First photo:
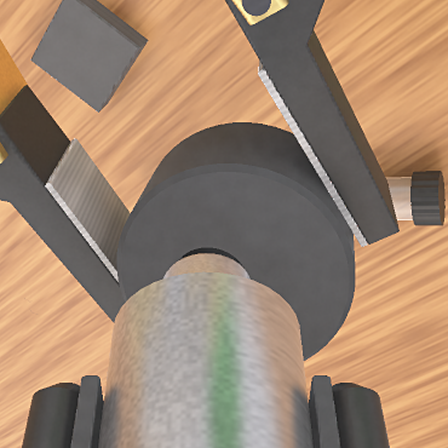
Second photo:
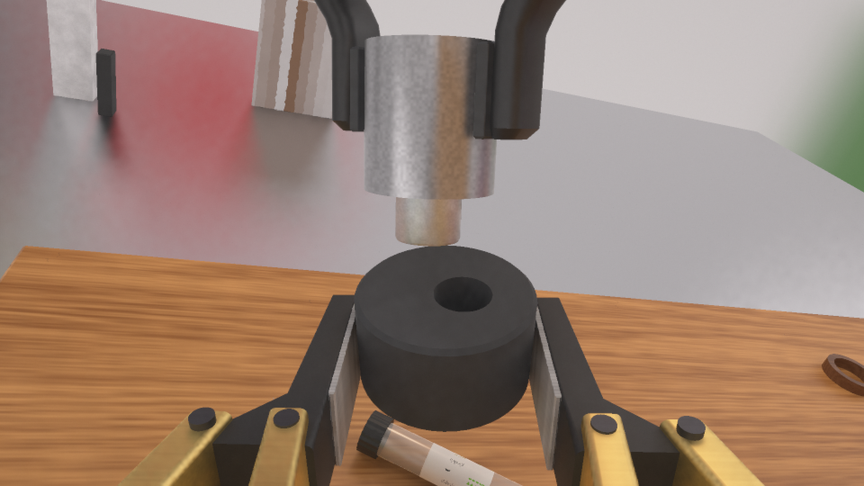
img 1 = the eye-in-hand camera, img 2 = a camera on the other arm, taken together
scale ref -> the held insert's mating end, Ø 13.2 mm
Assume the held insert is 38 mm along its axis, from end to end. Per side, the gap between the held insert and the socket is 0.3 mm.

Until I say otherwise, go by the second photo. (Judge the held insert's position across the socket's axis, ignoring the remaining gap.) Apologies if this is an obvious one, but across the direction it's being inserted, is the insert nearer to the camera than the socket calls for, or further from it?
nearer
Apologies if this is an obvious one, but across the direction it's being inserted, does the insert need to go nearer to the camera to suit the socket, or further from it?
further
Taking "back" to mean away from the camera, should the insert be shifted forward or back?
back
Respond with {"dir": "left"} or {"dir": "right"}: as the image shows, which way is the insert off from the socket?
{"dir": "left"}
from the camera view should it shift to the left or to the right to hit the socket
to the right
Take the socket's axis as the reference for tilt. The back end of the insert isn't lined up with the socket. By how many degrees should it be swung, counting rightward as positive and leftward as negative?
-2°
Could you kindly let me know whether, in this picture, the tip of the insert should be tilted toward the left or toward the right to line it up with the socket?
The tip should be tilted toward the right.
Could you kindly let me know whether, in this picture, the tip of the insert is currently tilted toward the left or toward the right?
The tip is tilted toward the left.
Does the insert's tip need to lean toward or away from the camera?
It needs to lean away from the camera.
